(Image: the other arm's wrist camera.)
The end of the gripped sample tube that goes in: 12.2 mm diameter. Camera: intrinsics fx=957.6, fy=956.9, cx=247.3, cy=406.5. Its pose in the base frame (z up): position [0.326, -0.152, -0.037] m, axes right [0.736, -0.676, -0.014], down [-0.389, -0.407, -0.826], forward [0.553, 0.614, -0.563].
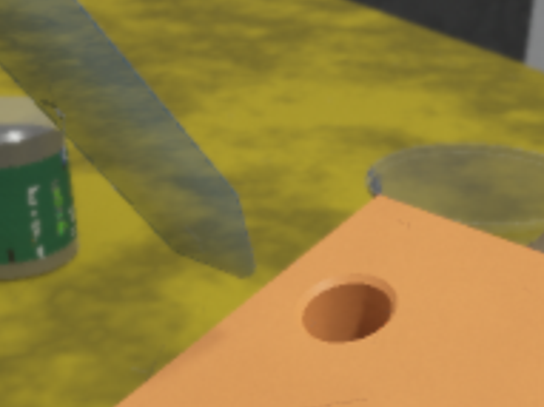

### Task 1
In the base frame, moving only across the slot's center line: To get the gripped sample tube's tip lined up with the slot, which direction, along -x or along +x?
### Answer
+x

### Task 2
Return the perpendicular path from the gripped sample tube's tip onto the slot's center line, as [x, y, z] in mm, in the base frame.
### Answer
[9.0, -9.1, 2.7]

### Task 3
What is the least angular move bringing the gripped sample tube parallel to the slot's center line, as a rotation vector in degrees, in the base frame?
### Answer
[14, 16, 4]

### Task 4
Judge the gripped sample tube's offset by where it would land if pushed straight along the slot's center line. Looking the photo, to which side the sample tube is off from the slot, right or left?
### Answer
Left

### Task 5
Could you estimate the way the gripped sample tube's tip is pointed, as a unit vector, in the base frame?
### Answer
[0.53, -0.25, -0.81]

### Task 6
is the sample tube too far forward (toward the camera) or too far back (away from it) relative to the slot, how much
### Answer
too far back, 1.5 mm

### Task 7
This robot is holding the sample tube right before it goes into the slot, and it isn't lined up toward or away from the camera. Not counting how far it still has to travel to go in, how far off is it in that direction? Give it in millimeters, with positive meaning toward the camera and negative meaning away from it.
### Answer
-1.5 mm

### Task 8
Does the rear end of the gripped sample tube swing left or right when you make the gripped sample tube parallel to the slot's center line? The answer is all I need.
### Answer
right
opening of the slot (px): (345, 307)
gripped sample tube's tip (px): (247, 271)
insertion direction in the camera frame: [0.22, 0.68, 0.70]
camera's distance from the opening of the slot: 14.8 cm
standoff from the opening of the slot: 1.00 cm
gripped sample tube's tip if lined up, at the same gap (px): (335, 255)
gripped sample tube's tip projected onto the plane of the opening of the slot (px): (261, 321)
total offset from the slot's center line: 1.31 cm
